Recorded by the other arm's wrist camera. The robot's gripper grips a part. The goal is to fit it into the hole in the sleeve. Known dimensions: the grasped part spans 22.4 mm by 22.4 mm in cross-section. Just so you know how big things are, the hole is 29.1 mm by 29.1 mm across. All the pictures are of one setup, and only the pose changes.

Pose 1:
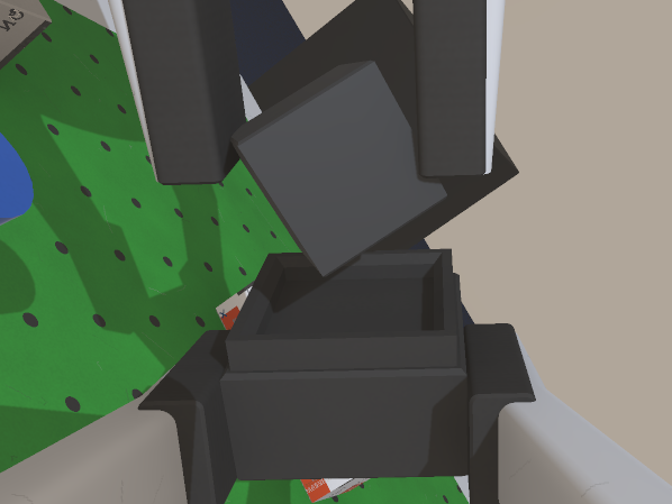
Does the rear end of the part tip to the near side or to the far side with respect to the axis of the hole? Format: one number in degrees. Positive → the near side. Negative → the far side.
-3.9

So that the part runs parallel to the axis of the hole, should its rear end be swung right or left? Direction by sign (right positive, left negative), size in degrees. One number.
26.5

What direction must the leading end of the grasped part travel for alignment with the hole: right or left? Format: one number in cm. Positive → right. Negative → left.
-0.39

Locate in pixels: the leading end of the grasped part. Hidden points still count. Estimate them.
(369, 226)

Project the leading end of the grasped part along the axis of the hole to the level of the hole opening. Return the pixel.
(374, 301)

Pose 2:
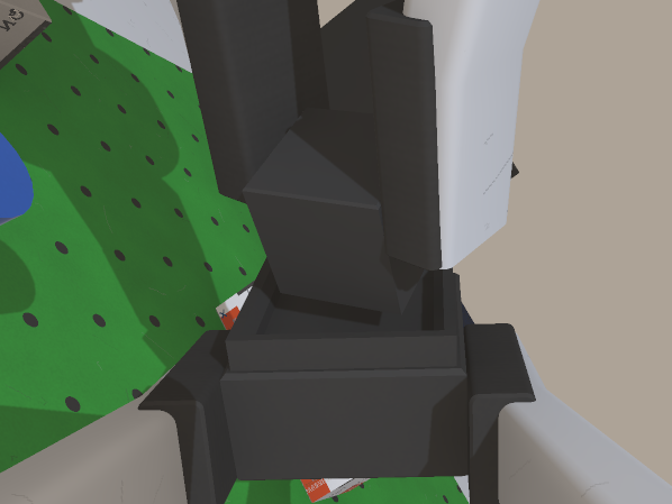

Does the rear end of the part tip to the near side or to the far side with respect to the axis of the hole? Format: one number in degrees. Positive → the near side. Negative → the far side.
19.4

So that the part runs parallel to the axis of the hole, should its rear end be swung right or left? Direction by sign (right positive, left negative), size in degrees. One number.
7.7

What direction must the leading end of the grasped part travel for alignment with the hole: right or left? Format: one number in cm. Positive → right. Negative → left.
-0.29

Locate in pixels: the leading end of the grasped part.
(365, 260)

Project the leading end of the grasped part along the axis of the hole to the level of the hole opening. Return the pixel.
(367, 286)

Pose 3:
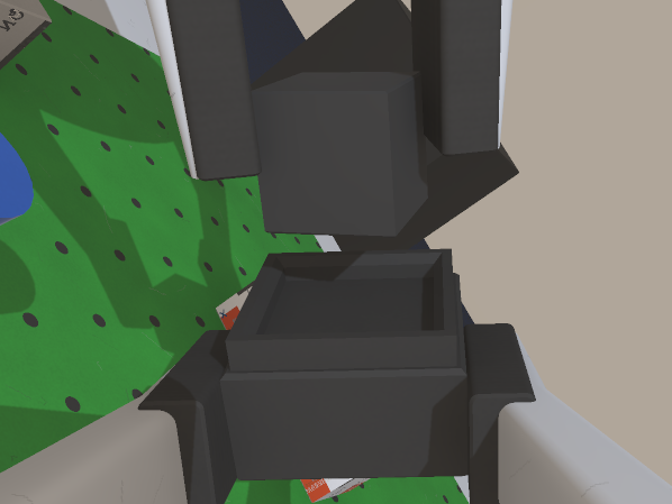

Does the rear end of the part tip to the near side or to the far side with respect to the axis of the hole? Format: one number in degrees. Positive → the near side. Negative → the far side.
-2.6

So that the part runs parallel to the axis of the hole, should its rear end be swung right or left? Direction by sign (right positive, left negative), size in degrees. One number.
0.2

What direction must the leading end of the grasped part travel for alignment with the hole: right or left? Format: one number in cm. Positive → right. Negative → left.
-0.10

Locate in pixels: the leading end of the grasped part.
(351, 215)

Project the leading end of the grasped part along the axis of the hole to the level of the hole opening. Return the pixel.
(356, 278)

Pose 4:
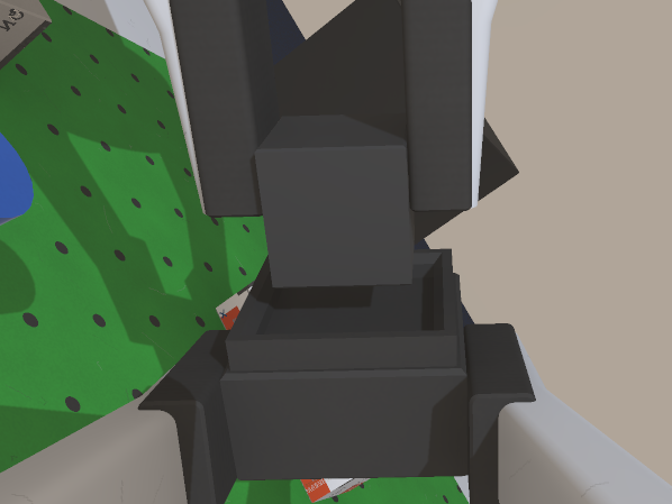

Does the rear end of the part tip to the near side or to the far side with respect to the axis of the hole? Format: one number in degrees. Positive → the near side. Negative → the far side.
0.0

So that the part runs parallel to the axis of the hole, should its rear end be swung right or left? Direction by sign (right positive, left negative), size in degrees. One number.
0.0

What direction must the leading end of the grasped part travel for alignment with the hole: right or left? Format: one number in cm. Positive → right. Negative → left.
0.00

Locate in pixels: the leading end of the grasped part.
(348, 260)

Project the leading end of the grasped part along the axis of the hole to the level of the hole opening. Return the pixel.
(351, 289)

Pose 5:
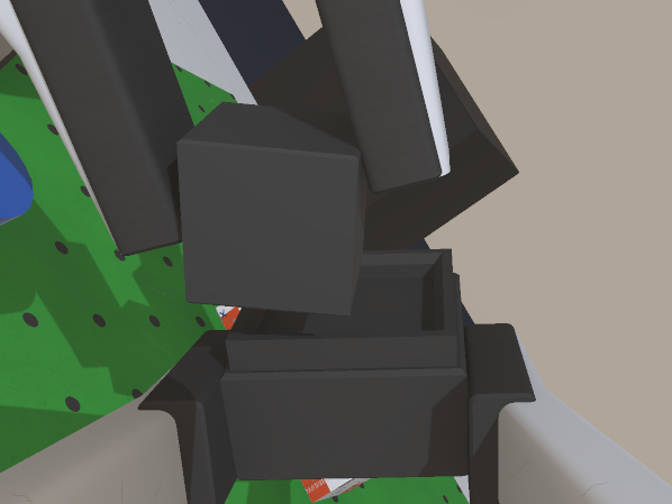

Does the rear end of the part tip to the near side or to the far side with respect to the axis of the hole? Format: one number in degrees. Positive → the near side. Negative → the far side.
1.6

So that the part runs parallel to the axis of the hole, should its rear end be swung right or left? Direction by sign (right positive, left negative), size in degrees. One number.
-7.0

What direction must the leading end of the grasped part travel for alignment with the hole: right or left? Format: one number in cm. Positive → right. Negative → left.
1.09

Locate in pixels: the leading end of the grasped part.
(282, 277)

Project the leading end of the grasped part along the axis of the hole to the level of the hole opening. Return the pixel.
(290, 339)

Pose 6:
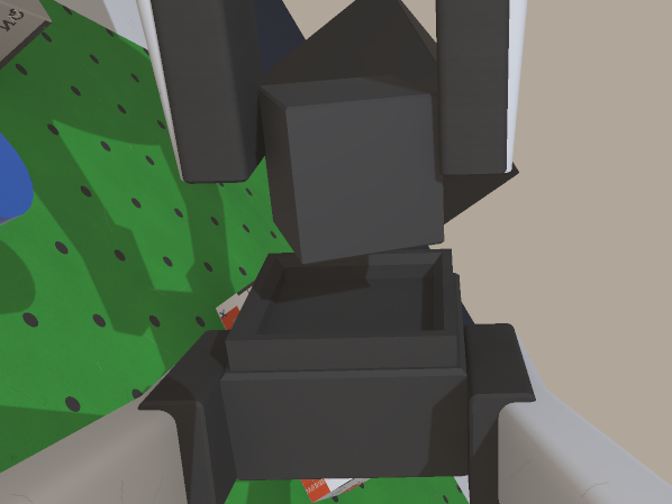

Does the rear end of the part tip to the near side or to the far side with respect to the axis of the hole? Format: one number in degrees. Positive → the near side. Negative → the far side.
-1.9

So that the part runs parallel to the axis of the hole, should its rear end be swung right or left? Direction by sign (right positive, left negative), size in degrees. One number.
-0.1

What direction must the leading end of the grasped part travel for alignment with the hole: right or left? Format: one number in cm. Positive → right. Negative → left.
-0.14

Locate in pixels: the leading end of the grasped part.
(354, 233)

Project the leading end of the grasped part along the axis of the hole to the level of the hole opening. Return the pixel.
(360, 302)

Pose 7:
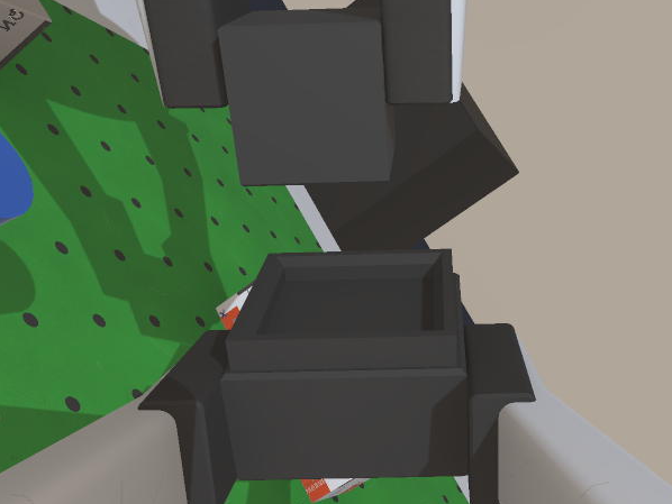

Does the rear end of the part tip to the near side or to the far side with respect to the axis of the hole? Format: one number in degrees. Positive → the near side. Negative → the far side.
-0.3

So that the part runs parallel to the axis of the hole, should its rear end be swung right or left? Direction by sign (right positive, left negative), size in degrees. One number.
0.1

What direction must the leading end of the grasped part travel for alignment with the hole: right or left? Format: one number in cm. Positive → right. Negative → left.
0.27

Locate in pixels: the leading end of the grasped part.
(324, 165)

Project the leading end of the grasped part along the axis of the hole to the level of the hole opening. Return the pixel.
(335, 290)

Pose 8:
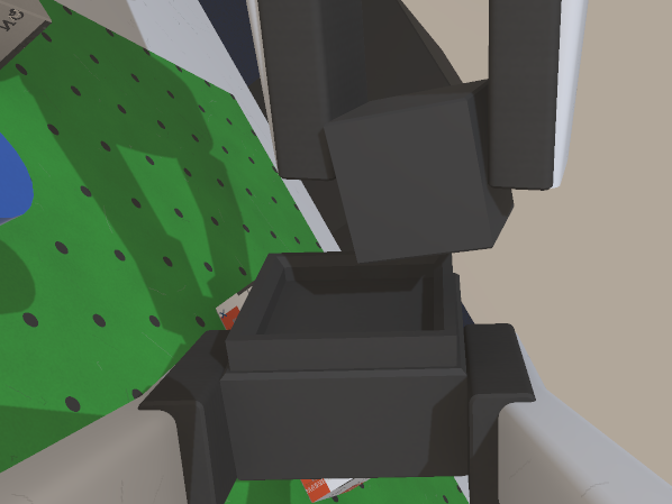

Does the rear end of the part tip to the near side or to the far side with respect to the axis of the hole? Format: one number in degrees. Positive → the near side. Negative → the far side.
-6.1

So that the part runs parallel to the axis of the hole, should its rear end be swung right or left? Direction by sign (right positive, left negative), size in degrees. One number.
9.7

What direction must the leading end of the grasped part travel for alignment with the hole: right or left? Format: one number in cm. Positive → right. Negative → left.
-1.59

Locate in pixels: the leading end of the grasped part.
(440, 235)

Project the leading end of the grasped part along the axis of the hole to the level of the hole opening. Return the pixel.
(441, 289)
